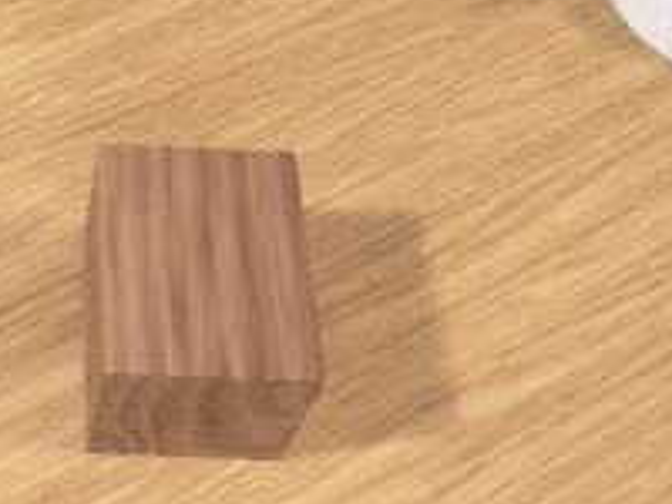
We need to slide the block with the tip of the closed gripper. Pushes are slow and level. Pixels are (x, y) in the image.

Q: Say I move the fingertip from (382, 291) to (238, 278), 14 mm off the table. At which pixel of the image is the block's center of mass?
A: (190, 303)

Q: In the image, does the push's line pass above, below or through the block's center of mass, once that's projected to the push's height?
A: Above it

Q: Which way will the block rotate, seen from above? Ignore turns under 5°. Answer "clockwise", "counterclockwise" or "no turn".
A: counterclockwise
